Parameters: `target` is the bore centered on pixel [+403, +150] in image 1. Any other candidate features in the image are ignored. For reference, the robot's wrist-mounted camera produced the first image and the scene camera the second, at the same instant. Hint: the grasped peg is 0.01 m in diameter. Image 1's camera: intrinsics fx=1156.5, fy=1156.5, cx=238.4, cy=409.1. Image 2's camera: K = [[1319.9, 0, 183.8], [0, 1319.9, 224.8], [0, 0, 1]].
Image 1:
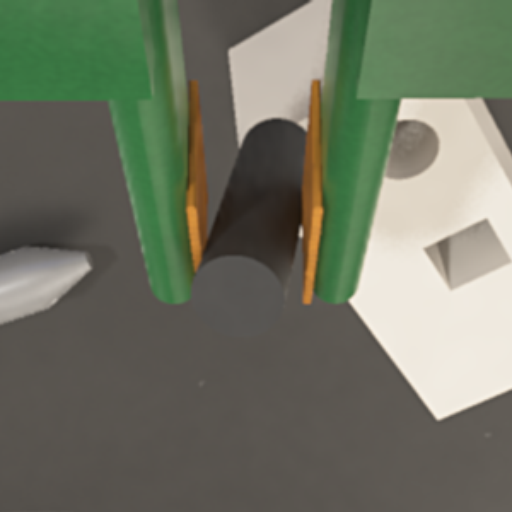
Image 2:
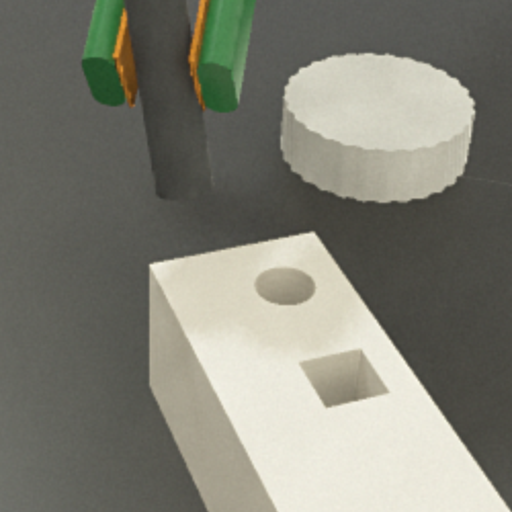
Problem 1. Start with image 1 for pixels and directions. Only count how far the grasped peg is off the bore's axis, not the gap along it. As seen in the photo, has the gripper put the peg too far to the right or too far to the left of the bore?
It has put it too far to the left.
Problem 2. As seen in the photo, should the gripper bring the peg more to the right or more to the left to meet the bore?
It should bring it more to the right.
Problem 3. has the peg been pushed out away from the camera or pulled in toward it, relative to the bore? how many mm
pulled in toward the camera, 12 mm
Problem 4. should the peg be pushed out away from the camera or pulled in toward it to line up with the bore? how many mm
pushed out away from the camera, 12 mm
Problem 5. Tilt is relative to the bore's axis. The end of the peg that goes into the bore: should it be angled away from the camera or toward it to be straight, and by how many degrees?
Toward the camera, 13.8°
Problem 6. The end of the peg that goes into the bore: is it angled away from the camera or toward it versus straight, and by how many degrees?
Away from the camera, 13.8°
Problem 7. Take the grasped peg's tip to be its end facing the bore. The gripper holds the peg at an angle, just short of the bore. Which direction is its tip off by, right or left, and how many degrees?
Right, 9.0 degrees
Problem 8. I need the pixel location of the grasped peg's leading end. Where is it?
(278,154)
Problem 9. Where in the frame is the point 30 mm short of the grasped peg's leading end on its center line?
(246,266)
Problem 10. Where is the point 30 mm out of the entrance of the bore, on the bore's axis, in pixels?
(441,289)
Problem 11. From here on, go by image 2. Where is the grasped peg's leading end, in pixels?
(184,189)
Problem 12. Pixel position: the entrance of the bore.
(285,285)
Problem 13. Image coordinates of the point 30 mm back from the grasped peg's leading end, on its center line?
(157,17)
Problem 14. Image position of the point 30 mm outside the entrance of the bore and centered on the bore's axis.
(297,135)
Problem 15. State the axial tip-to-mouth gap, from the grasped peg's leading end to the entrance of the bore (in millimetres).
11 mm
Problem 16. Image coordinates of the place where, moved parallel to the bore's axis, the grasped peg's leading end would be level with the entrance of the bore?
(183,241)
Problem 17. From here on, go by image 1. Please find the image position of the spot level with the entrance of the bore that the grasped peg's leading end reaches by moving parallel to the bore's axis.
(271,106)
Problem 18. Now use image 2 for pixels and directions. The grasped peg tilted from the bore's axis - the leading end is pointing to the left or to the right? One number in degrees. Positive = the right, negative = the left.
10.1
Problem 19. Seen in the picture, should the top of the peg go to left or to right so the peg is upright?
right
